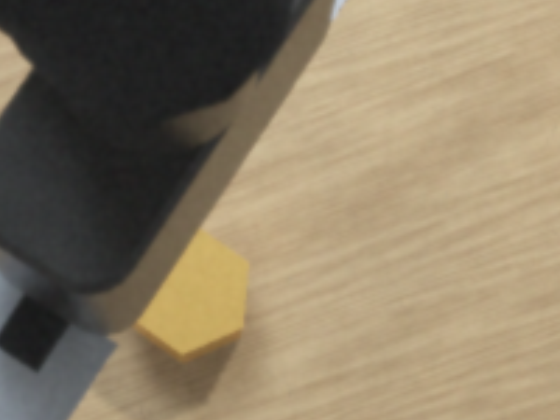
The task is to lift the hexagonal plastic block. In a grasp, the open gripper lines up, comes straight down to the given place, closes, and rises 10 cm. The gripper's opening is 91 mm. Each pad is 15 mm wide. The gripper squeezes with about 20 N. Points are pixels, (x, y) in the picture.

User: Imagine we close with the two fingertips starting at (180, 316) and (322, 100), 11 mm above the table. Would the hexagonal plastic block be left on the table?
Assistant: Yes.
